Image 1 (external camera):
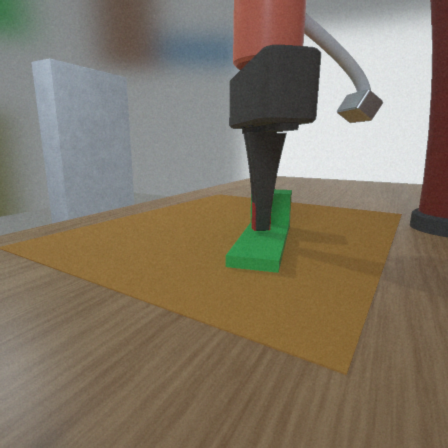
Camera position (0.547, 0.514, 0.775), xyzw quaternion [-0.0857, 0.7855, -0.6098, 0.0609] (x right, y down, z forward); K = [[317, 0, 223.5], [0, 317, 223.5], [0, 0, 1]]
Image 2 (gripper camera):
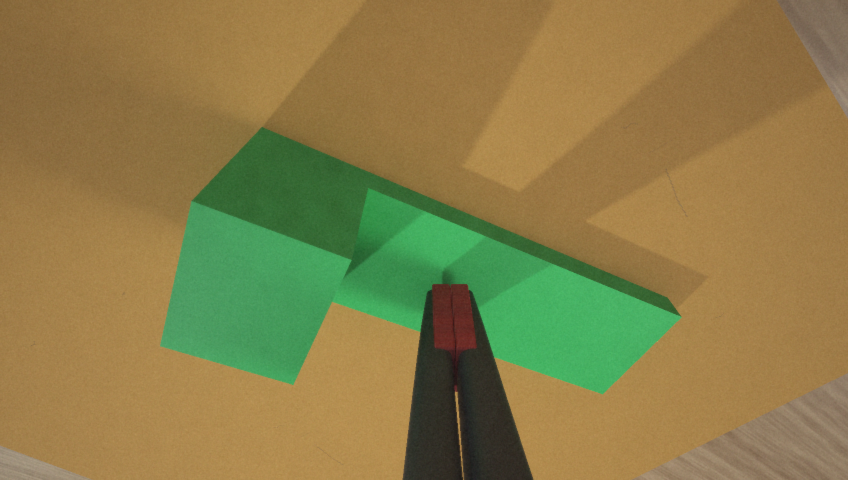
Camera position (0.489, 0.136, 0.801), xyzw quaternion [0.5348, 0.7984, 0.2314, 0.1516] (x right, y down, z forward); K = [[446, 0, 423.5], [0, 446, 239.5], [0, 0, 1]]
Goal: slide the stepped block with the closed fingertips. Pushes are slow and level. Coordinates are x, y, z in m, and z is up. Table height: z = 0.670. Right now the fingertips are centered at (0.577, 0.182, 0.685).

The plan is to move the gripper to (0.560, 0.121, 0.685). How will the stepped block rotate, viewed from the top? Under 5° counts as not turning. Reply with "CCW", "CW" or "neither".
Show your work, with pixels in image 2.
The push goes from (448, 304) to (283, 203).
In image 2, it goes mostly left.
The center of mass is at (388, 273).
The push's line passes through the center of mass.
Pushing left, through the center of mass, slides it with almost no turn.
Answer: neither
